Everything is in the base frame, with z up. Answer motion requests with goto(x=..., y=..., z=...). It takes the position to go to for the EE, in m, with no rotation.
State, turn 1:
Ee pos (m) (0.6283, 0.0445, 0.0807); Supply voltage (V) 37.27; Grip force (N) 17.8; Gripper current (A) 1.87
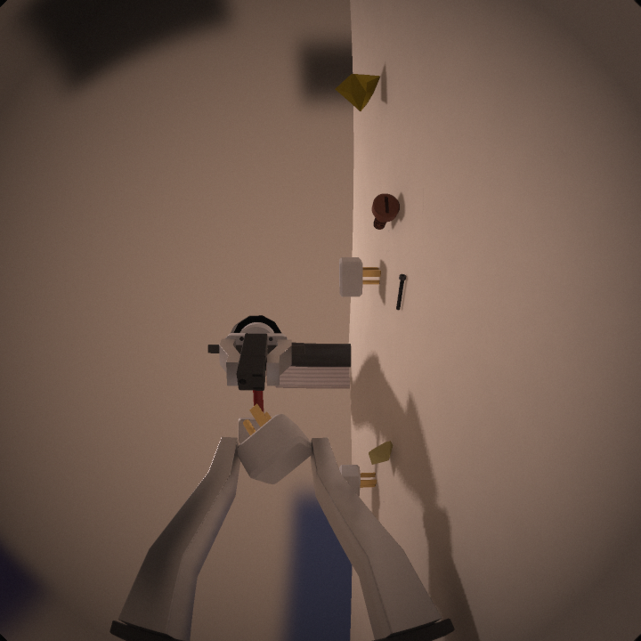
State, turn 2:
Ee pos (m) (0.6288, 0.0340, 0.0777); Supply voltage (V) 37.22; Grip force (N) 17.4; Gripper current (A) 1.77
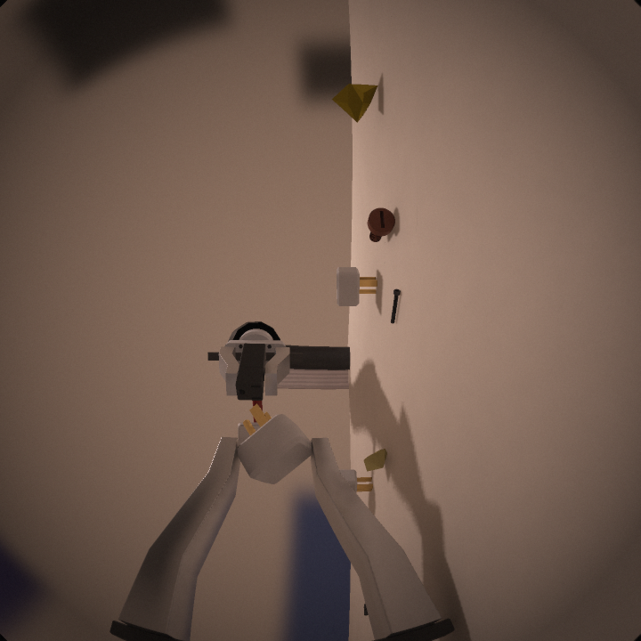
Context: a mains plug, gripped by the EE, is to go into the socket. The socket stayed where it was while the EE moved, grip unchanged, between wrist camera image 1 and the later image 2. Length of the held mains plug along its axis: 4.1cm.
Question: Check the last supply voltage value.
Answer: 37.22 V
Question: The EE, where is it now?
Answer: (0.6288, 0.0340, 0.0777)
